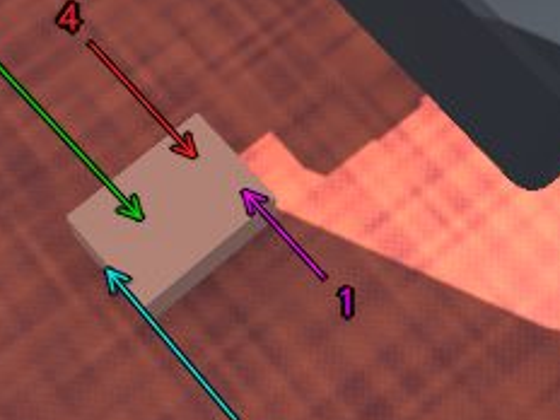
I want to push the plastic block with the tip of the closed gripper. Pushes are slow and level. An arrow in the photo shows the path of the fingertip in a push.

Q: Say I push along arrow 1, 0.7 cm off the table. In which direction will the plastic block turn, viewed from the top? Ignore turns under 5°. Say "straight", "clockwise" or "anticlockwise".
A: anticlockwise
